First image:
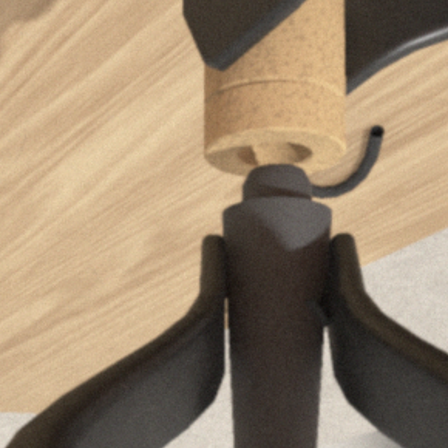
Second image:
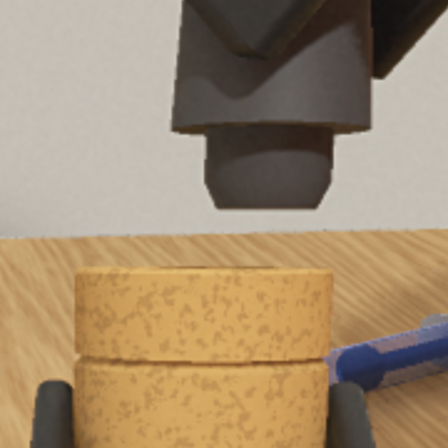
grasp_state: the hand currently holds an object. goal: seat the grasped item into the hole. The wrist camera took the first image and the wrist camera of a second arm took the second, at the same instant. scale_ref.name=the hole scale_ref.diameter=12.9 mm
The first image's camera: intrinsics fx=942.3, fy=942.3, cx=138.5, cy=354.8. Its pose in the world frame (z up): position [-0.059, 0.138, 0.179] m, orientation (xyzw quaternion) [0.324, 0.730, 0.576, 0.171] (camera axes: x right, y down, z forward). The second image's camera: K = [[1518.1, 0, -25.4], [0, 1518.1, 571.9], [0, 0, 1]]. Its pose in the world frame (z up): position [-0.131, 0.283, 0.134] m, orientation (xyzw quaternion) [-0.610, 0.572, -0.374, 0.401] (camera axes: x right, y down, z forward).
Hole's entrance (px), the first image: (274, 155)
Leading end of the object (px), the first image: (276, 172)
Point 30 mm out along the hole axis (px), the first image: (274, 323)
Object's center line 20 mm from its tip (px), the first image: (276, 289)
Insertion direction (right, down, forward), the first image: [0.02, -0.99, 0.14]
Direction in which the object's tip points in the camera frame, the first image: [0.03, -0.99, 0.14]
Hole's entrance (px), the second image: (203, 267)
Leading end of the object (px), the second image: (266, 209)
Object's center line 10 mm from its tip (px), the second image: (271, 97)
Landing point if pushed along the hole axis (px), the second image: (264, 268)
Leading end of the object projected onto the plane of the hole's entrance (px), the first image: (276, 141)

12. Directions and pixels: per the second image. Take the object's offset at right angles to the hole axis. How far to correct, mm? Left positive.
5.8 mm

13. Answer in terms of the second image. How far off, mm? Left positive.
-5.8 mm

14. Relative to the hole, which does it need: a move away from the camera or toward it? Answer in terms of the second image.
away

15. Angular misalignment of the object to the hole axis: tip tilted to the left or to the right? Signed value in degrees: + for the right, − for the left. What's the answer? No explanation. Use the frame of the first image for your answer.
1
